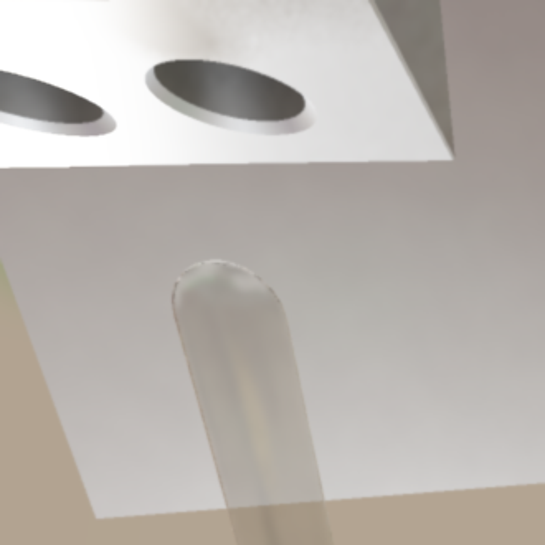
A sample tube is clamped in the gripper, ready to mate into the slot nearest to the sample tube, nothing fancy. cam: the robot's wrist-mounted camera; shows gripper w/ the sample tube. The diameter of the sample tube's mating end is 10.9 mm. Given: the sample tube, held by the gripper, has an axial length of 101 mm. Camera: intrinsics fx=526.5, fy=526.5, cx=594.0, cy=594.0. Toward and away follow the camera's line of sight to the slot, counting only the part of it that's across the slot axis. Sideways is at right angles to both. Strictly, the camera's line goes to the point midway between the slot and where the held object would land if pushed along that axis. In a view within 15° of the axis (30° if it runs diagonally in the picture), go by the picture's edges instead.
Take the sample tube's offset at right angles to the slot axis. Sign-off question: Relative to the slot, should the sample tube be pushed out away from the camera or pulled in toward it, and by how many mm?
Out away from the camera, 6.5 mm

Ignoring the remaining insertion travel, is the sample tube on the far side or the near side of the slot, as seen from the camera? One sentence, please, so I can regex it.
It is on the near side.

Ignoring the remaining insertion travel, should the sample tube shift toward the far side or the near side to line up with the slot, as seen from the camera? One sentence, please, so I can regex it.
It should shift toward the far side.

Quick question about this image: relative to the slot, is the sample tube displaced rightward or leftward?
It's displaced leftward.
